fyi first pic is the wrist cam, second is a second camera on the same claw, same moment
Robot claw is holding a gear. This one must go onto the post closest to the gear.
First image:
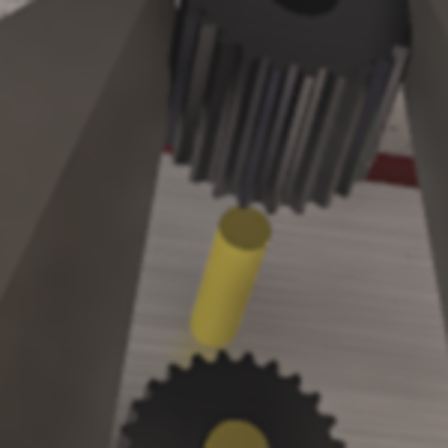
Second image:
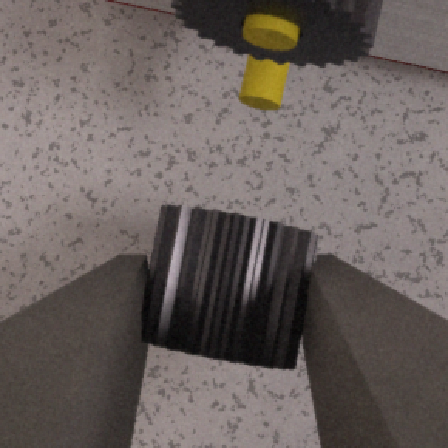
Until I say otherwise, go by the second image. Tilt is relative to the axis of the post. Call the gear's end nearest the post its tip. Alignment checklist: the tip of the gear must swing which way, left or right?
right

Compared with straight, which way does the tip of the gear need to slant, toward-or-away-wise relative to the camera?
Away from the camera

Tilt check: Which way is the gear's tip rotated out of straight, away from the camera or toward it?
The tip is rotated 2° toward the camera.

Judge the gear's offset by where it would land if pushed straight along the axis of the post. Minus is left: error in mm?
1.1 mm

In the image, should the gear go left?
Yes
